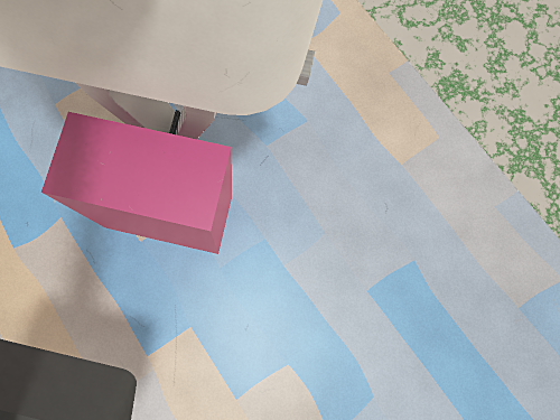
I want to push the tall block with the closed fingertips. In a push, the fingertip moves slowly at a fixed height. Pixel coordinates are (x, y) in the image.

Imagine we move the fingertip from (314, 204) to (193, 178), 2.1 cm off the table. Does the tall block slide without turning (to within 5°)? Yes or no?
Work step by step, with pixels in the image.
In the image, it goes mostly left.
The center of mass is at (156, 195). Projected to the push's height, it's at (162, 203).
The push's line passes above the center of mass.
Pushing left, above the center of mass, turns it counterclockwise.
Answer: No
